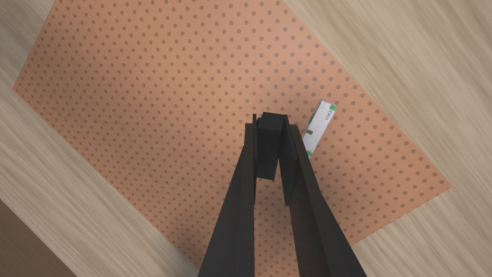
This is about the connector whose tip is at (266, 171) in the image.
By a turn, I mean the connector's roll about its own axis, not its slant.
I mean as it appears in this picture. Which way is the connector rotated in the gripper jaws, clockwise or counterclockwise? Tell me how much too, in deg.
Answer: 13° clockwise
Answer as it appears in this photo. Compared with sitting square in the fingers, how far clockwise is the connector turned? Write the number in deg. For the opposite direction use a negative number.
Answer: +13
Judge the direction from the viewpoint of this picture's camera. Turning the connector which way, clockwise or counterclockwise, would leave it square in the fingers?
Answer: counterclockwise
